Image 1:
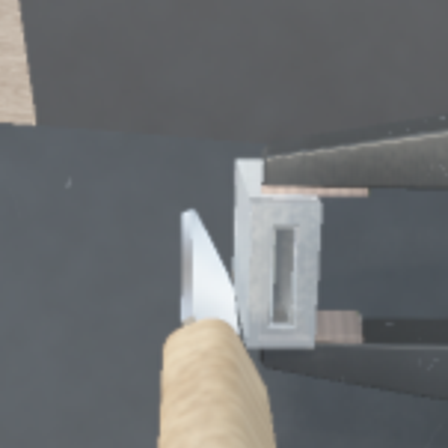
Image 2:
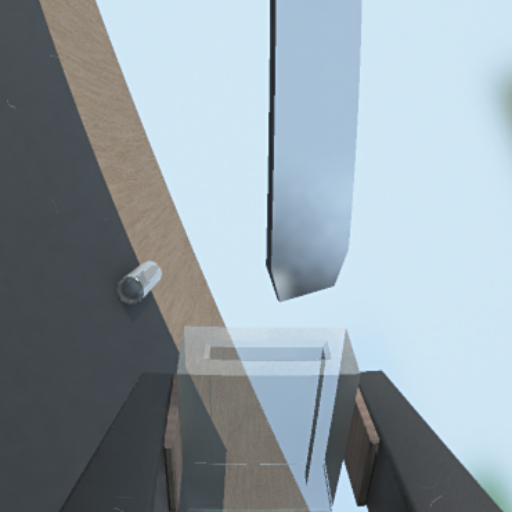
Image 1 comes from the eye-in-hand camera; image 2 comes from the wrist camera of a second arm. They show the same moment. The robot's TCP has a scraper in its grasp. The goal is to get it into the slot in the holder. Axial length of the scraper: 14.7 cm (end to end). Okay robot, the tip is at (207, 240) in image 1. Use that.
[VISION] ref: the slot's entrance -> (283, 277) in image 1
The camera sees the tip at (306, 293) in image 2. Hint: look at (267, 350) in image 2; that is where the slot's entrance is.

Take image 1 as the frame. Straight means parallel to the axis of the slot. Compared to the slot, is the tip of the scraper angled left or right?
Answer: Right.
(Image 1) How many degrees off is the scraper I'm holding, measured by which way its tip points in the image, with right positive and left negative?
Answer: 2°
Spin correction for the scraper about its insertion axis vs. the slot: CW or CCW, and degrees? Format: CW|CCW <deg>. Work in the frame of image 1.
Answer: CW 28
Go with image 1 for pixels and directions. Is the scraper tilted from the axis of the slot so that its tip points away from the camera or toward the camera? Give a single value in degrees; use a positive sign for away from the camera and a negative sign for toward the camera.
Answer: 0
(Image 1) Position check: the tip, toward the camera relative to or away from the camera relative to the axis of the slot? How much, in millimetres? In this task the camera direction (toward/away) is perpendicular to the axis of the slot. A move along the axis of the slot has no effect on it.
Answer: 12.7 mm toward
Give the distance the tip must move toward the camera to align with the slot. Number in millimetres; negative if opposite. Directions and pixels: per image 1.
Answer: -12.7
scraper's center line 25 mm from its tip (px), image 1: (210, 283)
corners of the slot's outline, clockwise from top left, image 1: (276, 229), (295, 229), (291, 324), (272, 324)
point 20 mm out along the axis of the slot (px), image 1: (295, 312)
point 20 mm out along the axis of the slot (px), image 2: (273, 249)
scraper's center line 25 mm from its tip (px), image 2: (313, 173)
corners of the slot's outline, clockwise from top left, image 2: (210, 342), (323, 343), (326, 356), (209, 356)
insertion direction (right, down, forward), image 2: [-0.02, 0.94, 0.33]
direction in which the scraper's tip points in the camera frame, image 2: [0.00, 0.95, 0.30]
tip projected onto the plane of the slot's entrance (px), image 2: (305, 302)
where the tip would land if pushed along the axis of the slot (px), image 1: (207, 236)
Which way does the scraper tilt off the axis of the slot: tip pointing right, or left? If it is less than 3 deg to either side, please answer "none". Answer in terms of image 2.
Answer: none
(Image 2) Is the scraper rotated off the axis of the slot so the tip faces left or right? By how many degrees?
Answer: 1 deg right
